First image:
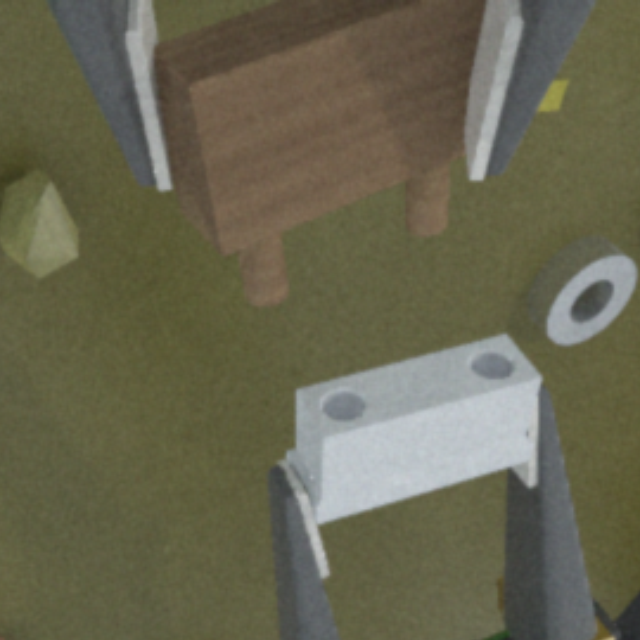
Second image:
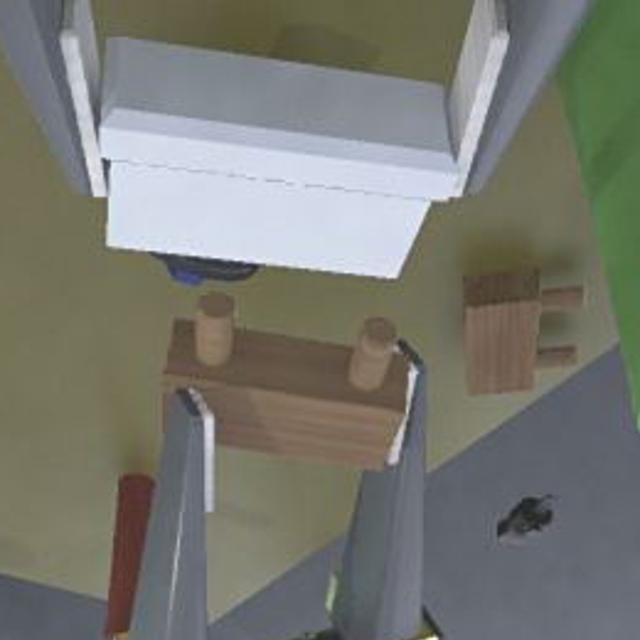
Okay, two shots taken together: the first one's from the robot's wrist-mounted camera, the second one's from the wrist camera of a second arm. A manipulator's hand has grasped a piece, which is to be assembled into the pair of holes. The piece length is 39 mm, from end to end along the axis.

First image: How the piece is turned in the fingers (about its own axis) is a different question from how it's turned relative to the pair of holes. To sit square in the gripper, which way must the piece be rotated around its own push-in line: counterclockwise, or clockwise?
It must be rotated clockwise, by 28.2 degrees.
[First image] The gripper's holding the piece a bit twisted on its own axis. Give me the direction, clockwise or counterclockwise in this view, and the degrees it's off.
Counterclockwise, 28.2°
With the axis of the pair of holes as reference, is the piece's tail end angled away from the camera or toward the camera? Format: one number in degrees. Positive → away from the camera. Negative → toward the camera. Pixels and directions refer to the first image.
-0.9
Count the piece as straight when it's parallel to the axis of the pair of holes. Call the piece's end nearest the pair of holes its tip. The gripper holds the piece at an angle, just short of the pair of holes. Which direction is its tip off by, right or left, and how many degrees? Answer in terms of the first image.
Right, 5.6 degrees
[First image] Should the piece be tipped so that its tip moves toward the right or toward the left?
Its tip should move toward the left.
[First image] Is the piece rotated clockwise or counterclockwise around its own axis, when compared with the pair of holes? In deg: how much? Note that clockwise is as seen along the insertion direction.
counterclockwise, 8.3 deg
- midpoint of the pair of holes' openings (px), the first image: (419, 383)
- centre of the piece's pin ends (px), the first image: (348, 260)
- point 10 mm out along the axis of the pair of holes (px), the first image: (425, 342)
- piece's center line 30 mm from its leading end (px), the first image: (336, 78)
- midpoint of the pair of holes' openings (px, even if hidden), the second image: (254, 228)
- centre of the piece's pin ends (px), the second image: (298, 318)
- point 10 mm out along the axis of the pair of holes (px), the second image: (243, 272)
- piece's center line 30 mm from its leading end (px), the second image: (280, 405)
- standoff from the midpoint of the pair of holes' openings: 26.8 mm
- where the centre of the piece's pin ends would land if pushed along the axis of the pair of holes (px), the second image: (334, 210)
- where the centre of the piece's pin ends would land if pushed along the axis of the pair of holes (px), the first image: (342, 381)
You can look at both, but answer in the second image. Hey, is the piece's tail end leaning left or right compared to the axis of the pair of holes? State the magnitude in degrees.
right, 4.7 deg
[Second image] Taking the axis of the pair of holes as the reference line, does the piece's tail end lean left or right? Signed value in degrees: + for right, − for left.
4.7
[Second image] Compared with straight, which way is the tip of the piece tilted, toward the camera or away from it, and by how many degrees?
Toward the camera, 3.1°
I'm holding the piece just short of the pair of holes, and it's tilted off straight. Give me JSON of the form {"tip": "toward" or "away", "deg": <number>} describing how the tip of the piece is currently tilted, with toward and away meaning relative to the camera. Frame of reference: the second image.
{"tip": "toward", "deg": 3.1}
